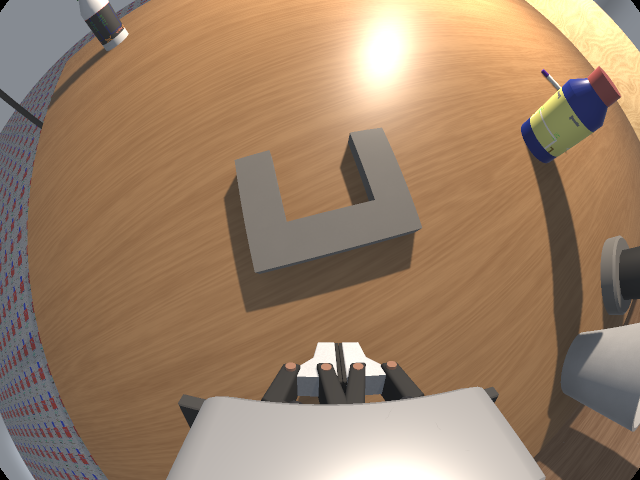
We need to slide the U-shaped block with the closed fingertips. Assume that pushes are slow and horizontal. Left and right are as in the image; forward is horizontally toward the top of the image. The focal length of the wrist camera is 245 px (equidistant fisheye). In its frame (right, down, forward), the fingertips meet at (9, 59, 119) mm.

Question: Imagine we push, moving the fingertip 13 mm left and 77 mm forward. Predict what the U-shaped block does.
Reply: It slides, and turns clockwise by about 20° (seen from above).

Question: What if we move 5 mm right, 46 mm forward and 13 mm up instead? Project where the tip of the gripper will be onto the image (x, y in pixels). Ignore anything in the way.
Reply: (349, 263)
